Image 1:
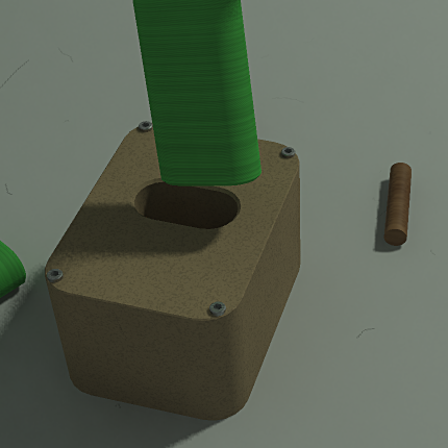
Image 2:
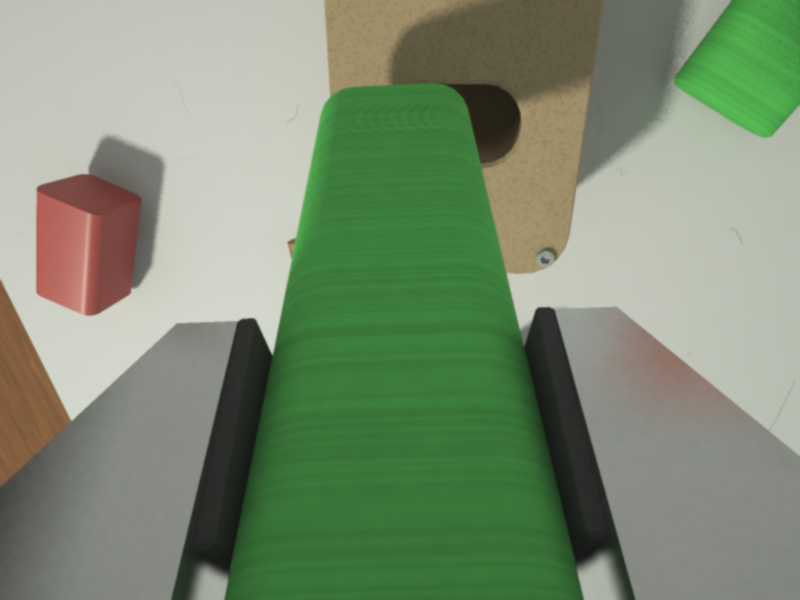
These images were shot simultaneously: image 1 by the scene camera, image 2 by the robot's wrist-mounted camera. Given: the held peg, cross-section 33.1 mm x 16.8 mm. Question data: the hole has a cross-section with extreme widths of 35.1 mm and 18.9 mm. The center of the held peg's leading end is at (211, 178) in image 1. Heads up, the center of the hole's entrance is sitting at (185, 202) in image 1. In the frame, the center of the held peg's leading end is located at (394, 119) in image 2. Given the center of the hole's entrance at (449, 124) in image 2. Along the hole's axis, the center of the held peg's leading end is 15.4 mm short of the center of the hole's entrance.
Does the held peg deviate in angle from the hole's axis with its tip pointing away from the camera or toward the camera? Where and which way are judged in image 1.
Toward

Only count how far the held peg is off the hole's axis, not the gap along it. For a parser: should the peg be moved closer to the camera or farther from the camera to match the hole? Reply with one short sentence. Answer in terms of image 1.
It should be moved farther from the camera.

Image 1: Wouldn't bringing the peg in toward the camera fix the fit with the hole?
No
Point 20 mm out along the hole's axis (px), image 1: (180, 156)
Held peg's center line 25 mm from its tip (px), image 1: (200, 101)
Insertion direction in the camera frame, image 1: [-0.04, 0.69, 0.72]
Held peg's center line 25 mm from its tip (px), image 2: (395, 182)
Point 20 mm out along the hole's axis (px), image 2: (439, 135)
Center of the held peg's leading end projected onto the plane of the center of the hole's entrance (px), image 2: (406, 113)
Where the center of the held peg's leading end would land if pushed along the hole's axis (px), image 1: (214, 214)

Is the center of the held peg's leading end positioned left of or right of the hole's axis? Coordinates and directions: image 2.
Left

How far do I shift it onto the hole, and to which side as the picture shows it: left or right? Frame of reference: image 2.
10.9 mm to the right

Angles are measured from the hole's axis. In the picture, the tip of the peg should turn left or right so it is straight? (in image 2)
right

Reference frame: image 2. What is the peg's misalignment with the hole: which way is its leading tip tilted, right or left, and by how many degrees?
Left, 12 degrees
